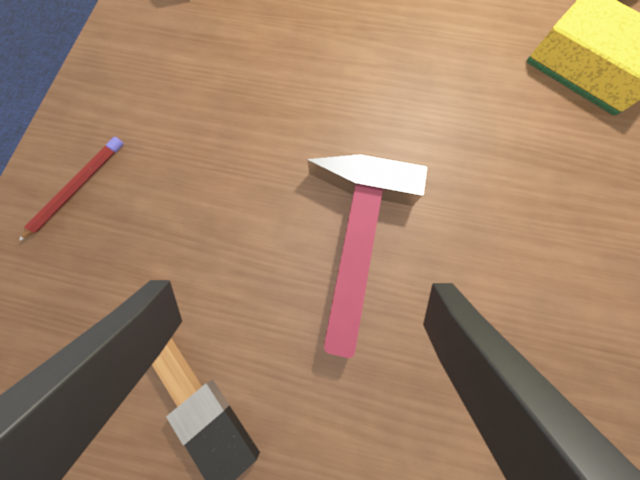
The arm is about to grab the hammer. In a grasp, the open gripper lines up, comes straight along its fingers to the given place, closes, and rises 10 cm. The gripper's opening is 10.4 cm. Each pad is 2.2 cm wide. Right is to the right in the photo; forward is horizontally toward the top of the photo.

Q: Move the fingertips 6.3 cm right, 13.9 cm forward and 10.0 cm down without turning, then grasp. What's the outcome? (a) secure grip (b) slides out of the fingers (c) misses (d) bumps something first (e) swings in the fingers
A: c

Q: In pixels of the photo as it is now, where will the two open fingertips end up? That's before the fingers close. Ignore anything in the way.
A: (325, 145) and (440, 145)

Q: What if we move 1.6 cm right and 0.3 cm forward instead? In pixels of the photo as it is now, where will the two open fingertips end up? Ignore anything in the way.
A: (215, 293) and (465, 296)

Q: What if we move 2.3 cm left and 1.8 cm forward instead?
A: (129, 259) and (368, 262)

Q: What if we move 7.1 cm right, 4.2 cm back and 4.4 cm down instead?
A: (341, 381) and (537, 385)

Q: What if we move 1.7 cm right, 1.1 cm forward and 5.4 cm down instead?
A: (252, 285) and (420, 287)
